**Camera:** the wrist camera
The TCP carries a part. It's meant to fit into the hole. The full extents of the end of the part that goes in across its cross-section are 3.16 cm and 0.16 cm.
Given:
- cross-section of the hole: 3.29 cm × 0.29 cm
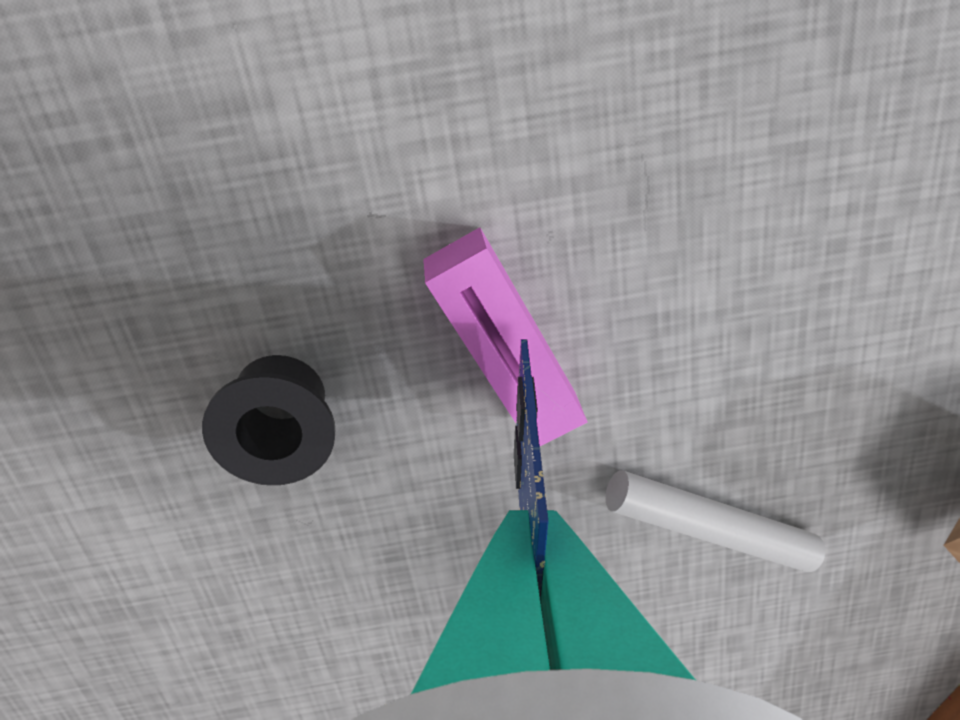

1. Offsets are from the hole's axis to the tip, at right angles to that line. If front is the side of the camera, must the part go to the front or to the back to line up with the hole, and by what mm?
To the front, 12.3 mm.

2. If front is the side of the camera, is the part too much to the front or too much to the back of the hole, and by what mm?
Too much to the back, 12.3 mm.

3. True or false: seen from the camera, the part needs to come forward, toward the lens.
True

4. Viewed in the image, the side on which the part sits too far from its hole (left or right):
Right

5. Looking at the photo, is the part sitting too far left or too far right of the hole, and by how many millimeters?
Too far right, 1.9 mm

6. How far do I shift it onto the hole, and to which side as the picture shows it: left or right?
1.9 mm to the left

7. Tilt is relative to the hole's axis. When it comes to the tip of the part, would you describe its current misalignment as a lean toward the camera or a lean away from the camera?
Toward

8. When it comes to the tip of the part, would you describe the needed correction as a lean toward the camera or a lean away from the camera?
Away

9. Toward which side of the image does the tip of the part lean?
Right

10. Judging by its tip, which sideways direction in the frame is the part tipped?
Right

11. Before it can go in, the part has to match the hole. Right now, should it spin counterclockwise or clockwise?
counterclockwise

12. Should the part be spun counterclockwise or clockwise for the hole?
Counterclockwise

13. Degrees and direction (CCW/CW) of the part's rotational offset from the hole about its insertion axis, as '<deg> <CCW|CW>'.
29 CW
